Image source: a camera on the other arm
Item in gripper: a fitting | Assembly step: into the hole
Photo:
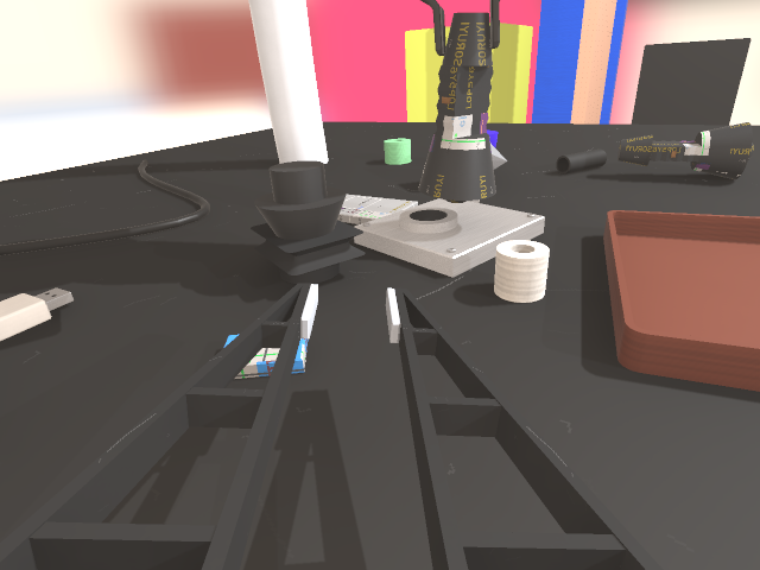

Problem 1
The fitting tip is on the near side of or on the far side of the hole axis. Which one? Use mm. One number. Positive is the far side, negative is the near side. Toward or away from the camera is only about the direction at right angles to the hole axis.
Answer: -5.4
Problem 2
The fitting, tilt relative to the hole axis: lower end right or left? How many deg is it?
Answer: Left, 4 deg
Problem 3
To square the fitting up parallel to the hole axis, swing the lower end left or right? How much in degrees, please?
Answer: Right, 4 deg
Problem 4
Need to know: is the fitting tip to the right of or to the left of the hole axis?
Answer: Right
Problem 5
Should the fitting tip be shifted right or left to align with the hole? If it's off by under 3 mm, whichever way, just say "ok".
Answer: Left
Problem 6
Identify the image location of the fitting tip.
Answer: [456, 200]
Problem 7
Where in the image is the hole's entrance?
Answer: [428, 215]
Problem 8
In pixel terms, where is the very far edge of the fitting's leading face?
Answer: [455, 197]
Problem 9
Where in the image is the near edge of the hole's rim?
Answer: [427, 221]
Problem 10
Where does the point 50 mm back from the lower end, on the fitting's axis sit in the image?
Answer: [464, 98]
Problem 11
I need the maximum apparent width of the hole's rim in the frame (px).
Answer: 38 px
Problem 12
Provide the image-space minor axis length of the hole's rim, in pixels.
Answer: 11 px
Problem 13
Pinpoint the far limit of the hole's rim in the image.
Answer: [428, 209]
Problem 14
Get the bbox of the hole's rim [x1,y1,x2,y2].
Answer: [409, 209, 447, 221]
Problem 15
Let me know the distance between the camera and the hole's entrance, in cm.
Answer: 25.8 cm
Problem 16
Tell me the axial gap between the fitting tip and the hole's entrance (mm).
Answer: 9.5 mm
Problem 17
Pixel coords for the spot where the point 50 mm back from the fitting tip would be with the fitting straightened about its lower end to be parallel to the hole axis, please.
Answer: [457, 98]
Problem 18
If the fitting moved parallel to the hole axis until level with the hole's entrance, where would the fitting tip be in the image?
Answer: [455, 217]
